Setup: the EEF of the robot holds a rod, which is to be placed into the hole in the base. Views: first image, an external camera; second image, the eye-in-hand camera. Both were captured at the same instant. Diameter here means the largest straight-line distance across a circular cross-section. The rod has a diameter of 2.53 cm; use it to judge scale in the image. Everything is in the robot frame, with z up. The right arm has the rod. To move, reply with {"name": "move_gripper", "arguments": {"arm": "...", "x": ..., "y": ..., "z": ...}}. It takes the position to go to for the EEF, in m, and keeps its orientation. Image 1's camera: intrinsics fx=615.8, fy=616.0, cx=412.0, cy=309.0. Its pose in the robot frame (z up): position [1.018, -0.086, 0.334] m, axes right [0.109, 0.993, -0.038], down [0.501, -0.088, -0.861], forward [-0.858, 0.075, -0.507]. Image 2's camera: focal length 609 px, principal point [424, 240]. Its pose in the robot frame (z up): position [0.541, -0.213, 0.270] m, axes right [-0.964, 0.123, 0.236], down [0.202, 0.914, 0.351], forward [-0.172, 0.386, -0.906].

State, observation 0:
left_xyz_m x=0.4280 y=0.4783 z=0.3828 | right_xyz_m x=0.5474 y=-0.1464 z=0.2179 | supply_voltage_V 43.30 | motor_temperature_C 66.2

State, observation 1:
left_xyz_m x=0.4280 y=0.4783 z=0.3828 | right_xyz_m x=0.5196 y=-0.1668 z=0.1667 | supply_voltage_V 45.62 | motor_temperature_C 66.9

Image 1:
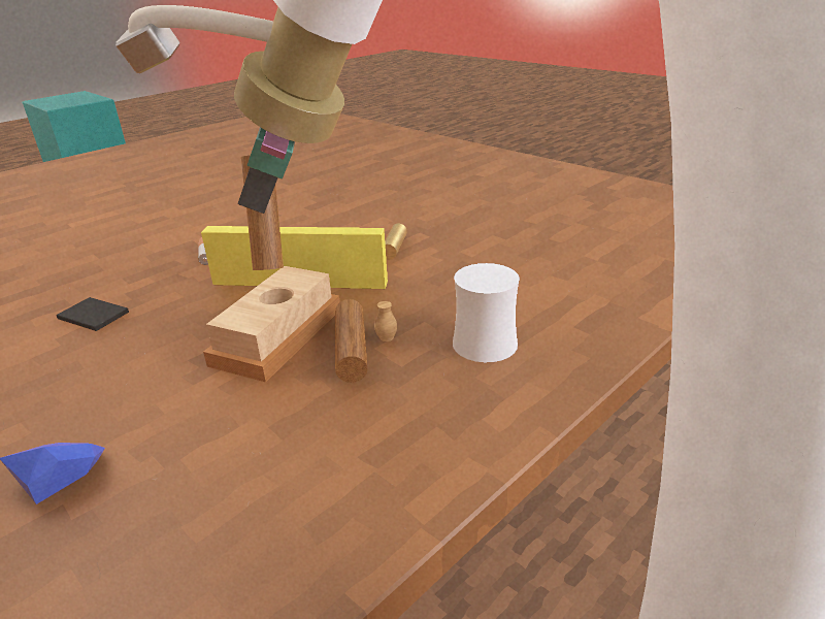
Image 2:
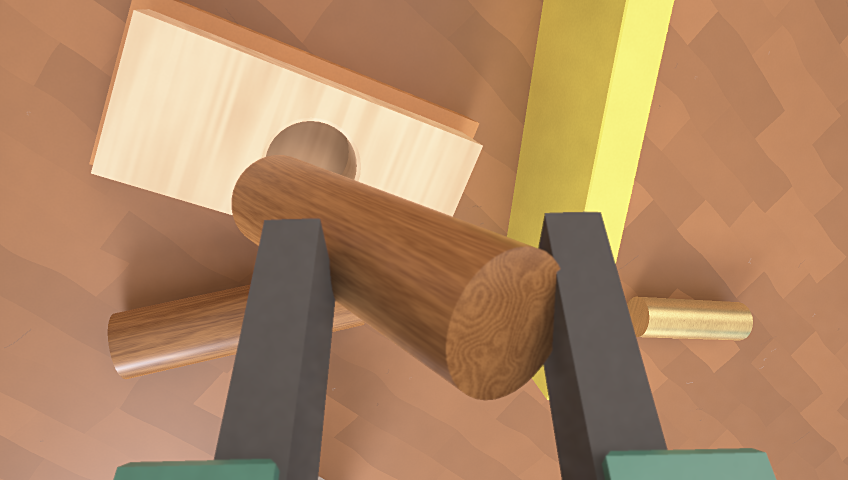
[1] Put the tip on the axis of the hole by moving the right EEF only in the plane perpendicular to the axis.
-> {"name": "move_gripper", "arguments": {"arm": "right", "x": 0.5082, "y": -0.1662, "z": 0.1667}}
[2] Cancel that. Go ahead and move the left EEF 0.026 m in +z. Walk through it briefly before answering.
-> Now at x=0.4280 y=0.4783 z=0.3828
Move by x=0.0000 y=0.0000 z=0.0260
x: 0.4280 + 0.0000 = 0.4280
y: 0.4783 + 0.0000 = 0.4783
z: 0.3828 + 0.0260 = 0.4088
Answer: {"name": "move_gripper", "arguments": {"arm": "left", "x": 0.4280, "y": 0.4783, "z": 0.4088}}
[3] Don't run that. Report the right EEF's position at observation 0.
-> x=0.5474 y=-0.1464 z=0.2179
